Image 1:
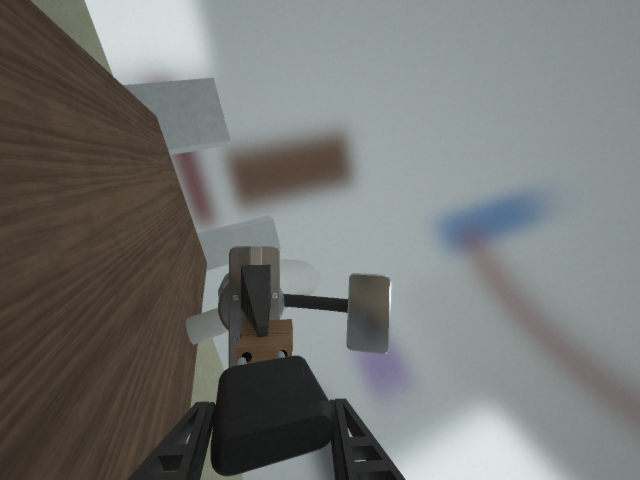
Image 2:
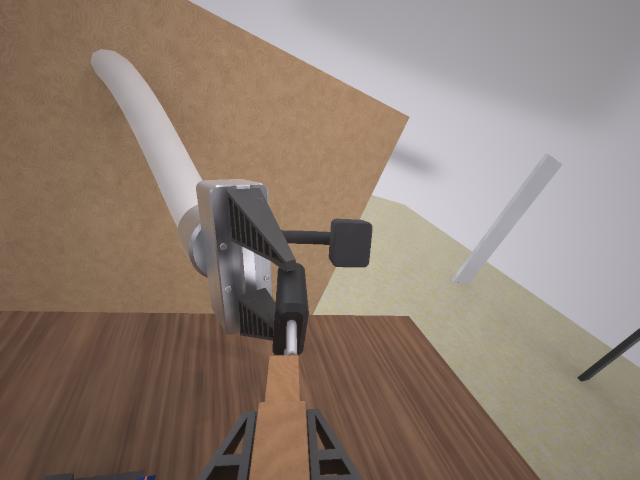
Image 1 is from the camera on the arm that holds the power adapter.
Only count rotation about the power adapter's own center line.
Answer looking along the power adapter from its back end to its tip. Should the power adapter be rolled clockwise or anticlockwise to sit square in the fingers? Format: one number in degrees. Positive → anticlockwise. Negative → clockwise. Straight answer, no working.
-5

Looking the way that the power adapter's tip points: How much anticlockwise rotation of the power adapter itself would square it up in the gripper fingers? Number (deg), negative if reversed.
-5
